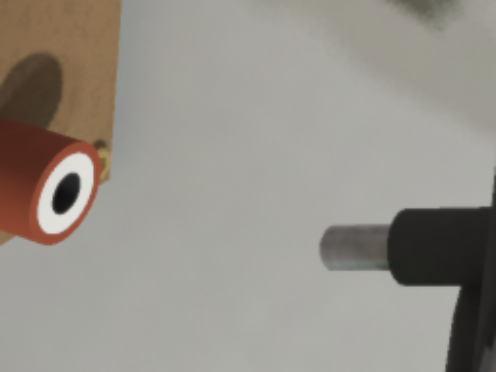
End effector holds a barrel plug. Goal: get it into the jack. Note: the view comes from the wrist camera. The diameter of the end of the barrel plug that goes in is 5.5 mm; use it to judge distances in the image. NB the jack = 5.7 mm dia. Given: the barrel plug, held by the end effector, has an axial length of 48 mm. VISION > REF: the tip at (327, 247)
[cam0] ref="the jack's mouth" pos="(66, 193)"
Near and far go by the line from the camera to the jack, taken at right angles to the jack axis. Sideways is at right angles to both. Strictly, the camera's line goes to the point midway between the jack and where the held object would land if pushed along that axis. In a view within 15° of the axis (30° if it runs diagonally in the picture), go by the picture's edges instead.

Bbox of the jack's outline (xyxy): [51, 172, 80, 214]
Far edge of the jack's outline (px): (77, 196)
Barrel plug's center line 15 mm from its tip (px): (435, 246)
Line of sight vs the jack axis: 58 degrees
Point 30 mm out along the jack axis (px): (265, 258)
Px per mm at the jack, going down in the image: 8.0
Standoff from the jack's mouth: 39.1 mm
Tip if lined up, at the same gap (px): (329, 279)
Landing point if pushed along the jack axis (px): (59, 161)
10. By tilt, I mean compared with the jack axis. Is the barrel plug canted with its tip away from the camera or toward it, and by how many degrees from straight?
Tip away from the camera, 13°
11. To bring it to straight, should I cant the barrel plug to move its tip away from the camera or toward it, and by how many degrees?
Tip toward the camera, 13°
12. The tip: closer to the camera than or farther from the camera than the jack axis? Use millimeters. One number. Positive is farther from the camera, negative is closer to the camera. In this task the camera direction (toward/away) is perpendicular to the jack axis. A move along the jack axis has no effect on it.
-4.4
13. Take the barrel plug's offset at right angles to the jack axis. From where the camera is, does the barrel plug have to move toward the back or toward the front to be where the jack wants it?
back
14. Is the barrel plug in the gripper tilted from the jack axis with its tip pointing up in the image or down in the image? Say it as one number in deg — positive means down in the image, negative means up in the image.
15
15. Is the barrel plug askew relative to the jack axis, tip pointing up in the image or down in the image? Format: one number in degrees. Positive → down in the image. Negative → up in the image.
15
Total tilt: 20 degrees
